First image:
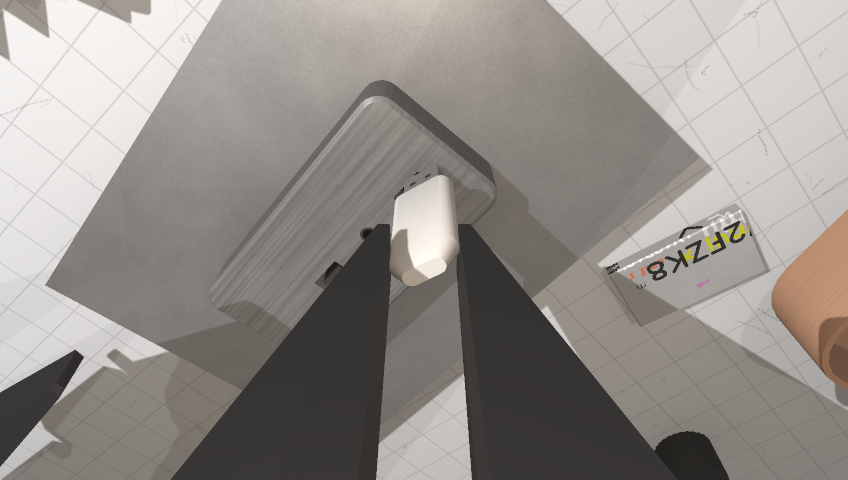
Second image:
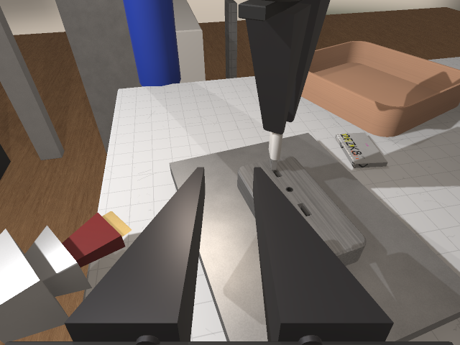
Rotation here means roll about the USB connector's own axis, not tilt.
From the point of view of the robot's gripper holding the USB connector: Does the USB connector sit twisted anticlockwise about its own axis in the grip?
Yes
